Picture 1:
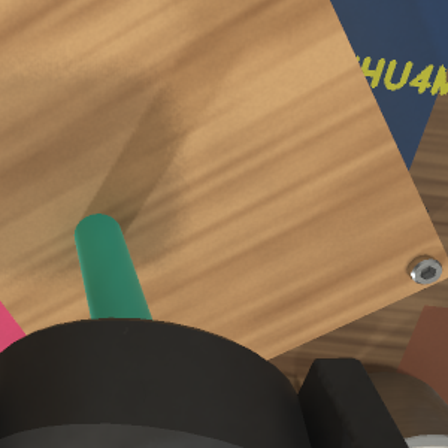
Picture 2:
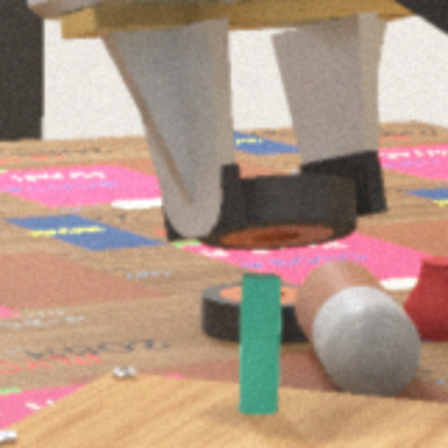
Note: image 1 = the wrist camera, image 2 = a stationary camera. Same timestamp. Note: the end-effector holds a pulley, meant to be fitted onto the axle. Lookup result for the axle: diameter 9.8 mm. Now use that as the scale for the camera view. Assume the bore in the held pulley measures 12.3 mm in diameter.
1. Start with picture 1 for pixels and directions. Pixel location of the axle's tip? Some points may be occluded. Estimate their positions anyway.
[132, 359]
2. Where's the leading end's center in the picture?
[134, 397]
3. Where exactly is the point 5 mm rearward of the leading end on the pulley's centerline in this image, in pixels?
[136, 438]
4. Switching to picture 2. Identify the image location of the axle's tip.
[261, 275]
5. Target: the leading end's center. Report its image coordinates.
[277, 236]
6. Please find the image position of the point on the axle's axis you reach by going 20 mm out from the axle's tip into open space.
[263, 195]
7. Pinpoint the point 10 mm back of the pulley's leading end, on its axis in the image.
[274, 197]
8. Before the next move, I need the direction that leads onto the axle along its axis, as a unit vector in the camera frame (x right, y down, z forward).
[-0.04, 0.98, 0.18]
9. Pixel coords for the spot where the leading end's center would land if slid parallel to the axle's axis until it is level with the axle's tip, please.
[276, 277]
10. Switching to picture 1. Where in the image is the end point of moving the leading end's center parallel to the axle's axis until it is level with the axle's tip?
[120, 342]
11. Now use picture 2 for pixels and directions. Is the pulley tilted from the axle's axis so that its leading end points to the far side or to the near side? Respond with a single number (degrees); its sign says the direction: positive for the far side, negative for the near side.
-20
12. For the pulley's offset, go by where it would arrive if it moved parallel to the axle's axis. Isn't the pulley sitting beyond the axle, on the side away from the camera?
No
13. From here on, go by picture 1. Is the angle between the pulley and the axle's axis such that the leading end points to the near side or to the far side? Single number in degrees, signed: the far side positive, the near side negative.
-16
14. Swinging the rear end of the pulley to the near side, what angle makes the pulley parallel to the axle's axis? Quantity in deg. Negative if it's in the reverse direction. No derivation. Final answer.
16
